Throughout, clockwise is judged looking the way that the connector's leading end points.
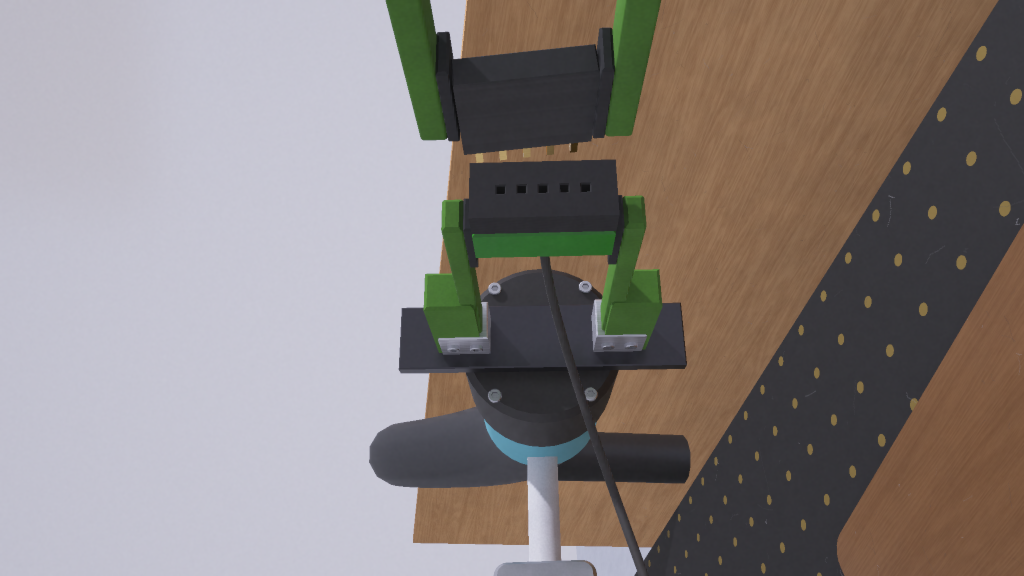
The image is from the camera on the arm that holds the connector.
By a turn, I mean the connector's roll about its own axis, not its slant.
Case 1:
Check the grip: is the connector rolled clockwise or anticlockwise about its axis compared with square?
Anticlockwise

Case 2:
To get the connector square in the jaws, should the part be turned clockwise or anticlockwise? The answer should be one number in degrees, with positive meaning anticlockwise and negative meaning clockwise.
-5.6
